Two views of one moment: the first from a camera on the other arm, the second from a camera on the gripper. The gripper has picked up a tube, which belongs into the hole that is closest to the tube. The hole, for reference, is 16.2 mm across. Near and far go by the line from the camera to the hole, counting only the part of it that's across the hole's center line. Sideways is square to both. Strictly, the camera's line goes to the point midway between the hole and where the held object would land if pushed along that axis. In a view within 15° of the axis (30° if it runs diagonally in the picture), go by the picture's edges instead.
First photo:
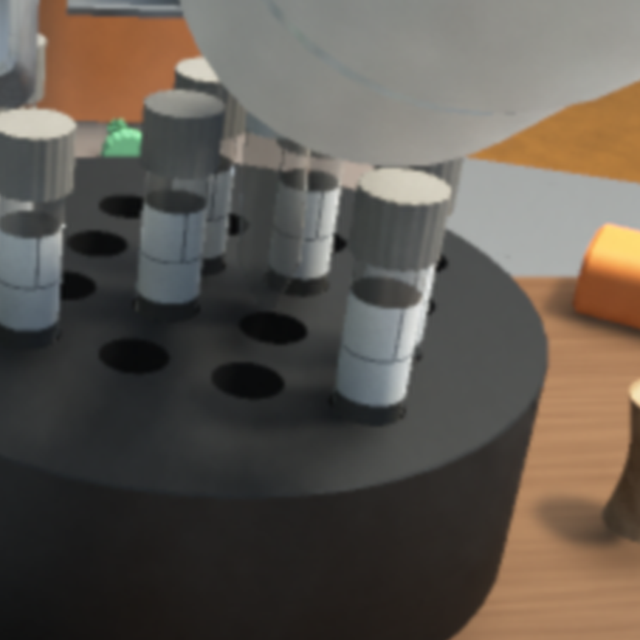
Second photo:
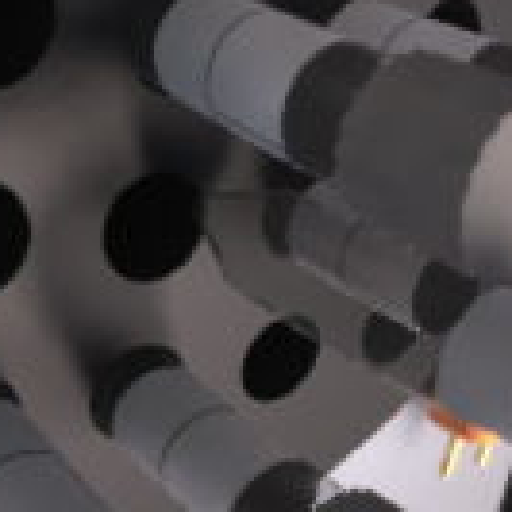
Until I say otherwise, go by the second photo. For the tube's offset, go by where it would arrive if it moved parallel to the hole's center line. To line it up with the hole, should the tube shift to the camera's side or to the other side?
the camera's side
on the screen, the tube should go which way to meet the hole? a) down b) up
a
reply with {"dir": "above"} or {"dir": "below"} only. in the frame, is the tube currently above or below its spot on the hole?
{"dir": "above"}
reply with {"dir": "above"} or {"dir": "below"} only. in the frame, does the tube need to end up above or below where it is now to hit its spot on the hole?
{"dir": "below"}
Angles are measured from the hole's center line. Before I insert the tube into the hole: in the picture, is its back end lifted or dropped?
Lifted
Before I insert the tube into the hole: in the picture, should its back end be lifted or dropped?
Dropped
